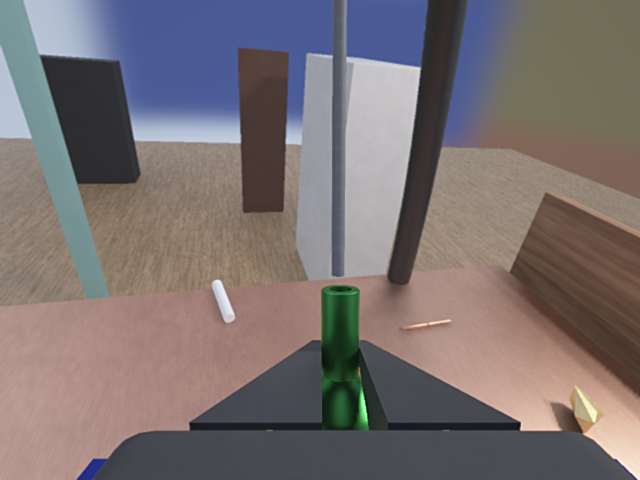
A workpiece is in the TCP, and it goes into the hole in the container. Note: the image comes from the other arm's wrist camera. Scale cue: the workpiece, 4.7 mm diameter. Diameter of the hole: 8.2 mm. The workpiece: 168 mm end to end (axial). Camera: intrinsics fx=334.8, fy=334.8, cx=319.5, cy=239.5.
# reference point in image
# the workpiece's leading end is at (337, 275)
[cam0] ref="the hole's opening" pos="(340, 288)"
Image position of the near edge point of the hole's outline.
(340, 291)
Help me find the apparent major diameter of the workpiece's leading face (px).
13 px
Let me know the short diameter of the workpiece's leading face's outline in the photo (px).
3 px
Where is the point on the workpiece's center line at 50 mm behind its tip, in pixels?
(338, 132)
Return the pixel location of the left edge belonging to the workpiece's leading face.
(331, 275)
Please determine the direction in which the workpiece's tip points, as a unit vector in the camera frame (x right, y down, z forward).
[0.00, 1.00, 0.10]
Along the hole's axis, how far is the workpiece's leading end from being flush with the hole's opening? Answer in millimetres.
4.6 mm
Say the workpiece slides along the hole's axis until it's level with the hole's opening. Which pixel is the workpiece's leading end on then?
(337, 288)
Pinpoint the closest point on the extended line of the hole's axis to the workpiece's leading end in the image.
(340, 276)
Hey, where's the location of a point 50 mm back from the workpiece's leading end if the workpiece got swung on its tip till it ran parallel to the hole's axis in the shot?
(338, 132)
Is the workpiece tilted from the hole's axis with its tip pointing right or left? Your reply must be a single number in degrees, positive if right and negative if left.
0
